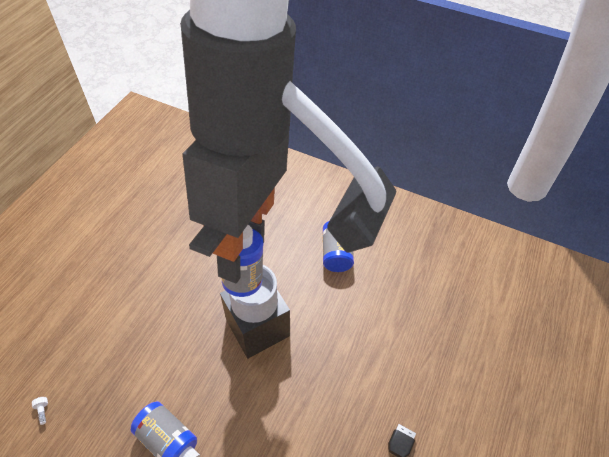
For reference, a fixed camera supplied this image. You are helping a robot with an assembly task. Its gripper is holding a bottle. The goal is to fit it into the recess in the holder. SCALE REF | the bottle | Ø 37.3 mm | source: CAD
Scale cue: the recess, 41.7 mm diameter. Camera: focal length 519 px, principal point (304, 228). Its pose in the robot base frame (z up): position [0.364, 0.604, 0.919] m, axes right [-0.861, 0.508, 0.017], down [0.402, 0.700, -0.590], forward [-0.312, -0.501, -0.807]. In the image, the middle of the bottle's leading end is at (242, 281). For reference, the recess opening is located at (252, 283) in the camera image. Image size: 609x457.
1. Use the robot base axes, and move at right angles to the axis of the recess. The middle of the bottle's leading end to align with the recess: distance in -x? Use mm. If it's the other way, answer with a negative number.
+13
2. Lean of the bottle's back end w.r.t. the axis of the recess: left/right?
right
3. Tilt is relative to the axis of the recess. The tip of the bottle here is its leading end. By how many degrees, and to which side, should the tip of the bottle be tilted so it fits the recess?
5° to the right
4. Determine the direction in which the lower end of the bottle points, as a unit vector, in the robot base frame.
[0.12, 0.08, -0.99]
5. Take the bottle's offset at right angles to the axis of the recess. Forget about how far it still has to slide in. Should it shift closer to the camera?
No
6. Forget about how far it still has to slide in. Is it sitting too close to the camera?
Yes
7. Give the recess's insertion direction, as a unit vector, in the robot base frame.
[0.00, 0.00, -1.00]
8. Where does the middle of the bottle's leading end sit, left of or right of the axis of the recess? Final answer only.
left
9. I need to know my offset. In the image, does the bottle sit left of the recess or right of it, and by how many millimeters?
Left of it, 9 mm
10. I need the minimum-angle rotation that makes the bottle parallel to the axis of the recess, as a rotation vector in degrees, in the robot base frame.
[-5, 7, 0]
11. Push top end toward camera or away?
toward
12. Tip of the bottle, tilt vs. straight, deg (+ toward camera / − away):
7°
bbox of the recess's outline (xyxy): [231, 265, 273, 302]
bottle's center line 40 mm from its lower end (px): (241, 253)
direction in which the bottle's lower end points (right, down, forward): [-0.08, 0.69, 0.72]
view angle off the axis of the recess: 30°
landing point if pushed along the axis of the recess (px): (244, 296)
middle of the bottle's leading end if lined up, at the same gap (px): (250, 269)
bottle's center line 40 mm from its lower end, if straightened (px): (238, 258)
